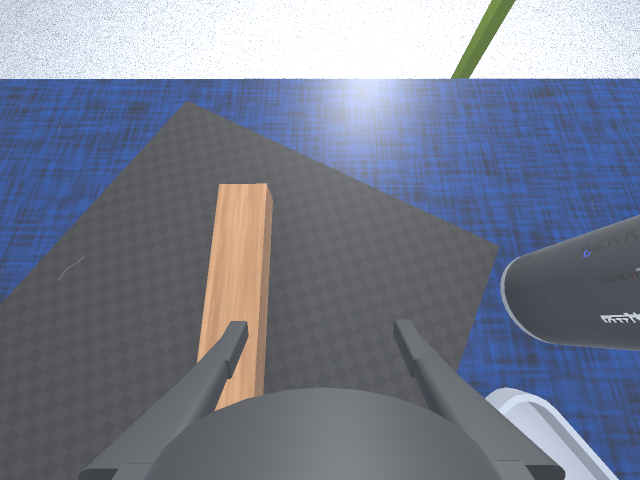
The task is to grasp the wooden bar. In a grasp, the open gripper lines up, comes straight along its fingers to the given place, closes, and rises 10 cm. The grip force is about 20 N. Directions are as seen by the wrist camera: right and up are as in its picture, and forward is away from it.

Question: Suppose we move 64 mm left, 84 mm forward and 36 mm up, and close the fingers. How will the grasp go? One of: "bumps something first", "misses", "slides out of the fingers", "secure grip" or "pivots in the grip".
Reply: secure grip

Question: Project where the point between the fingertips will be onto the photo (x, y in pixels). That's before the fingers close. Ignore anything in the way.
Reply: (245, 252)

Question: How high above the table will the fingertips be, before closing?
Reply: 8 mm
